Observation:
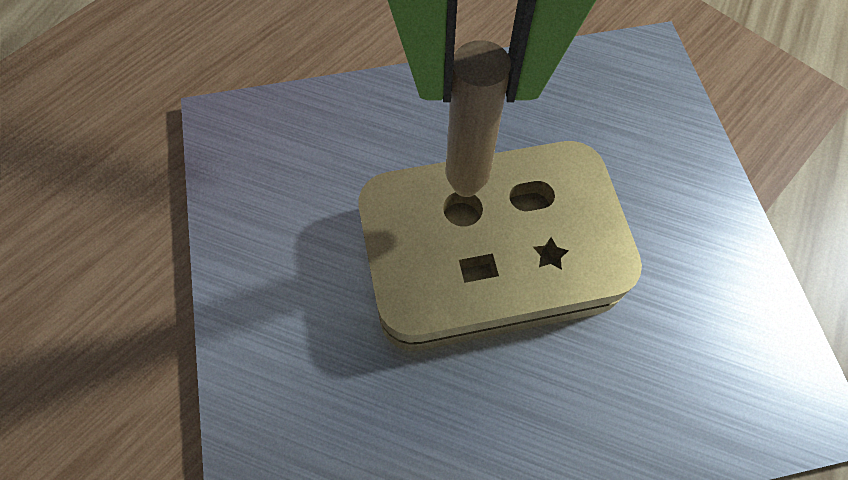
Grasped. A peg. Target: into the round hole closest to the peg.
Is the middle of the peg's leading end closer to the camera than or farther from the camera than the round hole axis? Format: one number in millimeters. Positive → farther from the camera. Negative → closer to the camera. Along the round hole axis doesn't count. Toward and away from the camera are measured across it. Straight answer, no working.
-3
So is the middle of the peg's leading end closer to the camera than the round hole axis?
Yes
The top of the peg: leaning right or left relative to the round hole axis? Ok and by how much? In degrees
Left, 1 degree
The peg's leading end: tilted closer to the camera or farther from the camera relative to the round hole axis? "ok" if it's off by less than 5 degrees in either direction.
ok
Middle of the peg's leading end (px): [466, 185]
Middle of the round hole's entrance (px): [463, 208]
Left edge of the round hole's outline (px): [443, 205]
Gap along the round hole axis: 18 mm
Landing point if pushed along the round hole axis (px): [461, 217]
